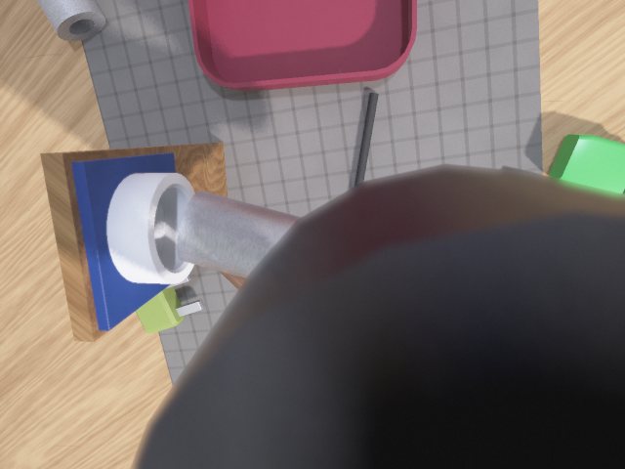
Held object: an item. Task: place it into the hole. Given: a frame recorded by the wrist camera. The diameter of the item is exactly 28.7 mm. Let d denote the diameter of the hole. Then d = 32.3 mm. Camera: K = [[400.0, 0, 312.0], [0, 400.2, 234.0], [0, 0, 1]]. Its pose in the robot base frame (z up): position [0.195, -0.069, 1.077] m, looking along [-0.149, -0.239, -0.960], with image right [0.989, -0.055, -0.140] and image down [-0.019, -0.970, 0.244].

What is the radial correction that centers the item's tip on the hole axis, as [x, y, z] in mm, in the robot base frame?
[0.0, -0.6, 2.4]
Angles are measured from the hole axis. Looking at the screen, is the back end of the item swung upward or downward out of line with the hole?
downward
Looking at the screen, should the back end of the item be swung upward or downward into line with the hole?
upward
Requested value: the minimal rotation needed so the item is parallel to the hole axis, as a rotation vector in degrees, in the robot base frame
[0, -3, 15]
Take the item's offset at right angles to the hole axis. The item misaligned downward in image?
No
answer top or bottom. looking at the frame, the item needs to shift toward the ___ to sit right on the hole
bottom
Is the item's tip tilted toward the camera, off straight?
Yes.
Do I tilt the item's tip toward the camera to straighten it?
No.
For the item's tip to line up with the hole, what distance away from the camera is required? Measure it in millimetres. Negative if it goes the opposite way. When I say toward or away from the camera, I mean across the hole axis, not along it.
-2.2
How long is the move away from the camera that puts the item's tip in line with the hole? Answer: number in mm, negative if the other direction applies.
-2.2
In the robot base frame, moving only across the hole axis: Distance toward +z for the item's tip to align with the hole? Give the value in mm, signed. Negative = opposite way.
2.4
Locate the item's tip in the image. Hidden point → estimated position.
(192, 225)
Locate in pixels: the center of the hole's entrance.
(177, 228)
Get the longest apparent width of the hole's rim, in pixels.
83
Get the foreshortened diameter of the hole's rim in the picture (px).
39
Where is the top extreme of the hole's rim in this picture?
(178, 187)
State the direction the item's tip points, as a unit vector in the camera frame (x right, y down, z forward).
[-0.97, -0.26, 0.02]
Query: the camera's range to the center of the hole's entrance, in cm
16.5 cm
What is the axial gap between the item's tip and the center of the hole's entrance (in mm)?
5.1
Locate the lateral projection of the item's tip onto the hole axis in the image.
(190, 228)
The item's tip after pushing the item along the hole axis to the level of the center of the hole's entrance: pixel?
(180, 225)
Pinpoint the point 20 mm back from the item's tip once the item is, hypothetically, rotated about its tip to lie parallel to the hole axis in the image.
(241, 226)
